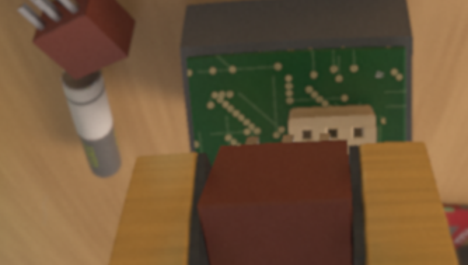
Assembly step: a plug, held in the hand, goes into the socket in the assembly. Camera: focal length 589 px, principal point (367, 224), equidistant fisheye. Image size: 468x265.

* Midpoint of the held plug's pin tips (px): (290, 156)
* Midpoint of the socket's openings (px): (333, 146)
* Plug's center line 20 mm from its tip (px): (280, 229)
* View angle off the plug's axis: 25°
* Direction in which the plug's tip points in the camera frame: [-0.06, -0.52, 0.85]
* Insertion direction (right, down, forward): [-0.08, -0.41, 0.91]
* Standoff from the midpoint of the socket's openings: 31.2 mm
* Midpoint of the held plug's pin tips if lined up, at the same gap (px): (339, 206)
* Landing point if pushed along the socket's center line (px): (297, 107)
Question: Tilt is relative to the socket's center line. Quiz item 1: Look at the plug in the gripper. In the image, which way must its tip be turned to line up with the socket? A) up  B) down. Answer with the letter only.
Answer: B
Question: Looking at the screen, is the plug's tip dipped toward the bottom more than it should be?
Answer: No
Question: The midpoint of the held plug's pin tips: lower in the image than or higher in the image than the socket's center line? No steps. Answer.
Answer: Higher
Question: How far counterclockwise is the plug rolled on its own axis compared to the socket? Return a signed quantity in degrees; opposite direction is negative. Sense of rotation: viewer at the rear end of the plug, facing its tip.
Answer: +1
